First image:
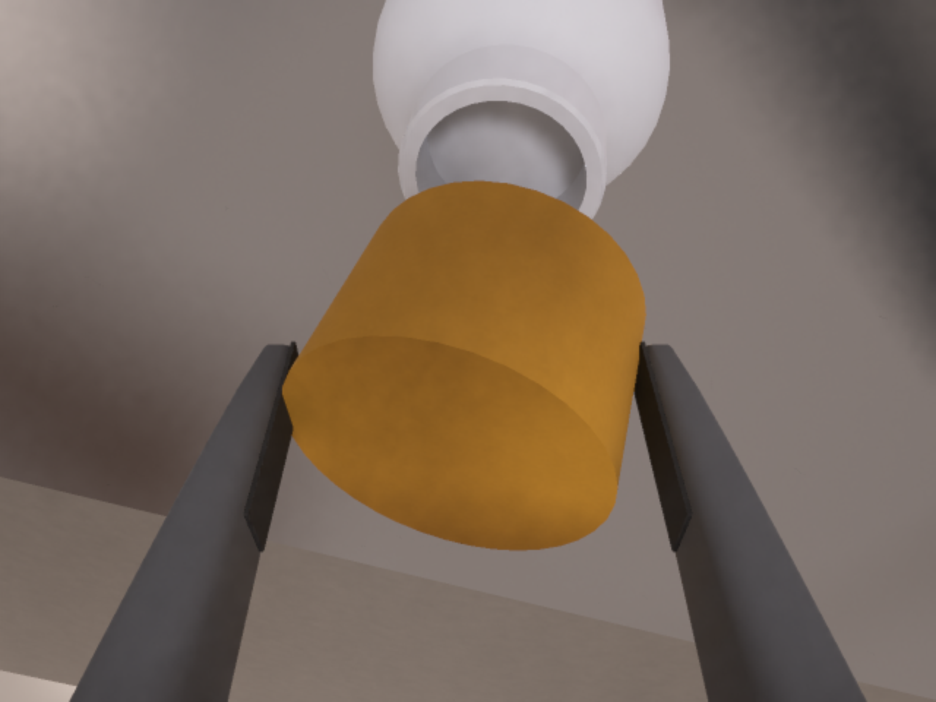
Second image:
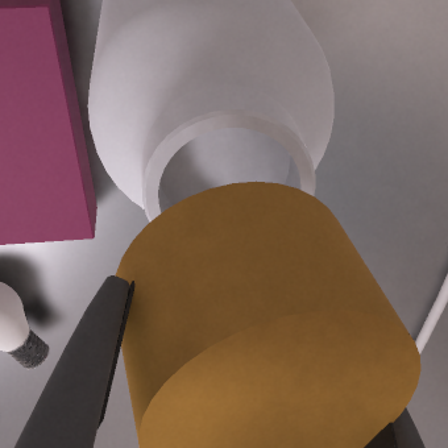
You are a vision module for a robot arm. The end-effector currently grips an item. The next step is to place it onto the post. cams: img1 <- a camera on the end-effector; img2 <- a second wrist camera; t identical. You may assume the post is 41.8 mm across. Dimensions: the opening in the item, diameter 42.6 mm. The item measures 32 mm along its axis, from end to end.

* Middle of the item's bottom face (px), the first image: (501, 302)
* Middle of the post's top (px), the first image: (499, 182)
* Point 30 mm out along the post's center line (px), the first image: (482, 281)
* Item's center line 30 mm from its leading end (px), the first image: (445, 450)
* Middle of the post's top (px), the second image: (230, 196)
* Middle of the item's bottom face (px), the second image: (233, 284)
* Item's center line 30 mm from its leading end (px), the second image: (281, 407)
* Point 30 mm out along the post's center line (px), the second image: (247, 272)
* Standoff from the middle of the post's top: 35.2 mm
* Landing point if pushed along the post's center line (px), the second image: (216, 191)
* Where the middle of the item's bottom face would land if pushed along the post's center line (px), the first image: (518, 182)
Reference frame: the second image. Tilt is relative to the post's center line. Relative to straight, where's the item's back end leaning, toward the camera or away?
It's leaning away from the camera.
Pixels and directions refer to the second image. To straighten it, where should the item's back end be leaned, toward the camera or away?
It should be leaned toward the camera.
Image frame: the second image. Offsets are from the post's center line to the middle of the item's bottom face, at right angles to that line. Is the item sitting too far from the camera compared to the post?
No
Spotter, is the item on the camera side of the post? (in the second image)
Yes
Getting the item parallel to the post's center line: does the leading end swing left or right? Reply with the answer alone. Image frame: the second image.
Right
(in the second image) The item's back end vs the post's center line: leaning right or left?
Right
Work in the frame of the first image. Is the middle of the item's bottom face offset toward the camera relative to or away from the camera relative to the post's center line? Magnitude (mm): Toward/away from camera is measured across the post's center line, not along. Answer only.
Toward, 0.6 mm
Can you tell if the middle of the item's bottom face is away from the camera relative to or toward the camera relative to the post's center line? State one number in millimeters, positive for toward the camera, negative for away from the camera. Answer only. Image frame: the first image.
0.6
